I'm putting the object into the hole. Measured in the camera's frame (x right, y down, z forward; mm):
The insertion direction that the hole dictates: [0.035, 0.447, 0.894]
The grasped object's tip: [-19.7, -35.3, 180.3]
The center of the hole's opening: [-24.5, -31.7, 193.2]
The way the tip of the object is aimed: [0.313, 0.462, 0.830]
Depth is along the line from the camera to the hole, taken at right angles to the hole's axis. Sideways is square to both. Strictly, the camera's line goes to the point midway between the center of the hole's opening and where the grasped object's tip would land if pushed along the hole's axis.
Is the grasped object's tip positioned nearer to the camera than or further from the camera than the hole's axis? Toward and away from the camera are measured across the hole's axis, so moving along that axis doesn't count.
nearer
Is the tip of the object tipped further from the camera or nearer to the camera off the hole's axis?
nearer
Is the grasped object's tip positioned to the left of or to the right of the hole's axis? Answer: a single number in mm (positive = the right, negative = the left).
+4.5
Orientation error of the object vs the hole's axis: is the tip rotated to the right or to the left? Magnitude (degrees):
15° right
